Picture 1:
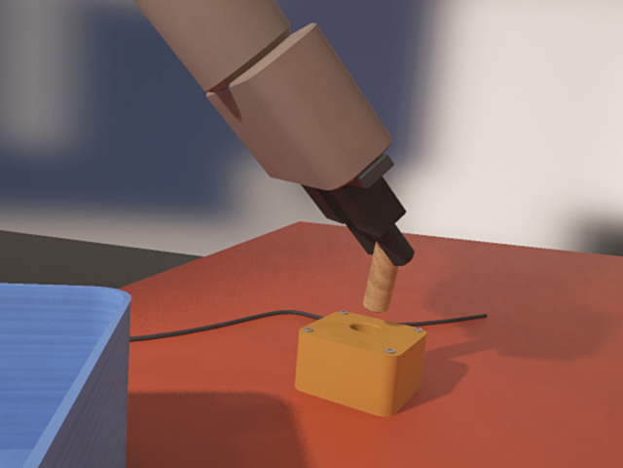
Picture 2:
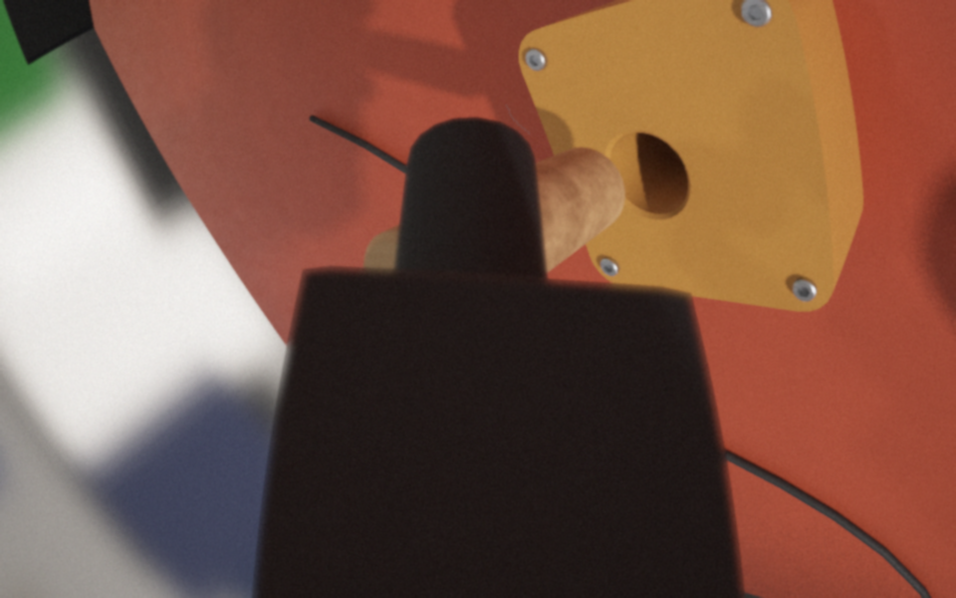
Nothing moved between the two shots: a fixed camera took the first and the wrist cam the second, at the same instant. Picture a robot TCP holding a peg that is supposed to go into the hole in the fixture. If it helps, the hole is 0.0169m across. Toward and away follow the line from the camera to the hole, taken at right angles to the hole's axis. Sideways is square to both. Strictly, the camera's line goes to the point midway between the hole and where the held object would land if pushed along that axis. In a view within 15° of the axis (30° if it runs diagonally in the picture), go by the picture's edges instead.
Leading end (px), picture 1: (375, 306)
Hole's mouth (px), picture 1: (365, 327)
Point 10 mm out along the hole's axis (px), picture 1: (367, 310)
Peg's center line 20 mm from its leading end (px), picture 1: (382, 275)
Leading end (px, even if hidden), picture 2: (587, 188)
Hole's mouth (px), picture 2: (645, 176)
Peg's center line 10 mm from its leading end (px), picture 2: (559, 204)
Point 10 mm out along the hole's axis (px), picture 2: (618, 200)
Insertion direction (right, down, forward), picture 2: [0.68, -0.57, 0.46]
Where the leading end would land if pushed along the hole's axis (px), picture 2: (622, 160)
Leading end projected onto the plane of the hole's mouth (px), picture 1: (373, 326)
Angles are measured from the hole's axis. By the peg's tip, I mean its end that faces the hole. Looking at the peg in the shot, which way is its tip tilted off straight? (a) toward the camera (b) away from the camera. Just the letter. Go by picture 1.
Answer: b
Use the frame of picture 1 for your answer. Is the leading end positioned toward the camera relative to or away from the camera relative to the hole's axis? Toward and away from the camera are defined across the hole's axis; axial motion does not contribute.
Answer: Away
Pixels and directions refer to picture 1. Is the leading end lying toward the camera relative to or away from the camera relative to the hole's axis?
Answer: Away
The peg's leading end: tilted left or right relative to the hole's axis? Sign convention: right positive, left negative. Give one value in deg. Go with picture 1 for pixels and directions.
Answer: -5.9
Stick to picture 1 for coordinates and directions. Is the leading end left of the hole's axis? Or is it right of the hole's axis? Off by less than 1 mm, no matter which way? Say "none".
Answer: Right
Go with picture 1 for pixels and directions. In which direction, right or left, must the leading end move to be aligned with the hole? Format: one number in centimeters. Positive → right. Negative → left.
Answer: -0.5
